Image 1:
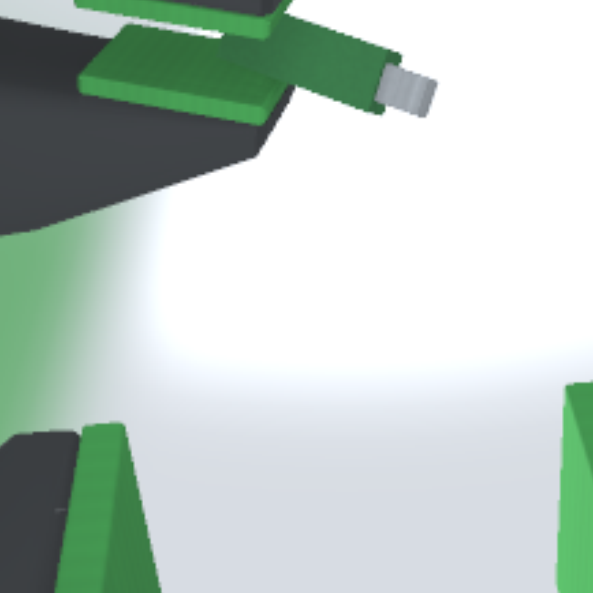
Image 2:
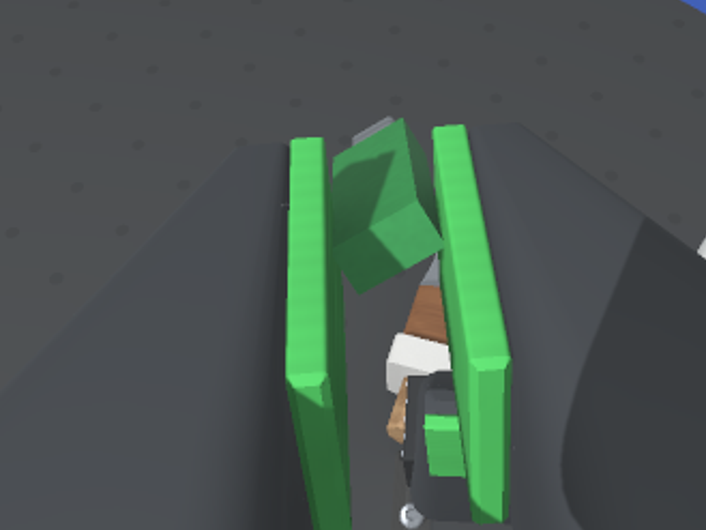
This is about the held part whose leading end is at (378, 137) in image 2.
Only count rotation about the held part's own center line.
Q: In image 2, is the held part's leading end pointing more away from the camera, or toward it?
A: Away

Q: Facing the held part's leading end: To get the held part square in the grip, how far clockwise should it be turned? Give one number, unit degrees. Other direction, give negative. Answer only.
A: -26

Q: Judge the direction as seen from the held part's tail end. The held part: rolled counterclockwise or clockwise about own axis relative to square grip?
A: Counterclockwise

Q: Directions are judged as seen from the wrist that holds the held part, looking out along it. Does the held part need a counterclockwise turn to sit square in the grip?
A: No

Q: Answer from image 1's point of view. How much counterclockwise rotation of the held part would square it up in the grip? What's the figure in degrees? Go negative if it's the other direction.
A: 26
